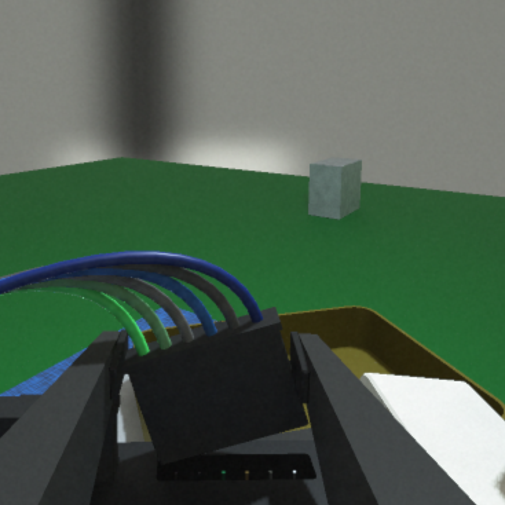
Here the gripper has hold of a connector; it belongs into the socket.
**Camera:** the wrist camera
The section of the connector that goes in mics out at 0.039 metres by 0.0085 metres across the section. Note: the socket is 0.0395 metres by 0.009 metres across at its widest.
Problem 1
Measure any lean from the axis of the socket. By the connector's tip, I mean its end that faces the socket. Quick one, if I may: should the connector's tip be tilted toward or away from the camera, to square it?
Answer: Toward

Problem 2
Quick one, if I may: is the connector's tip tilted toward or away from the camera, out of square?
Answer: Away

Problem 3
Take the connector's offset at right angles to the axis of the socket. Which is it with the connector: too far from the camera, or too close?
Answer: Too far from the camera, 3 mm.

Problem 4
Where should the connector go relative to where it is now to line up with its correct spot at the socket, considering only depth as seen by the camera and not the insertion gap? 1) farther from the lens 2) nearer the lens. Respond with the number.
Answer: 2

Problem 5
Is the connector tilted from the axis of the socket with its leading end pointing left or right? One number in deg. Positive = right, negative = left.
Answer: 17
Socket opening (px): x=235, y=466
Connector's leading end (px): x=233, y=434
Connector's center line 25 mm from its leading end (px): x=203, y=347
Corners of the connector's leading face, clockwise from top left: x=162, y=443, x=303, y=404, x=309, y=425, x=159, y=466
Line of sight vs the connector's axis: 55°
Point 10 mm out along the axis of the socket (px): x=235, y=429
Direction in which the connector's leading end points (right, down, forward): [0.30, 0.95, 0.11]
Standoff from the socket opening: 7 mm
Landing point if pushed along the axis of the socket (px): x=232, y=458
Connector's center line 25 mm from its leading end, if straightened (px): x=233, y=342
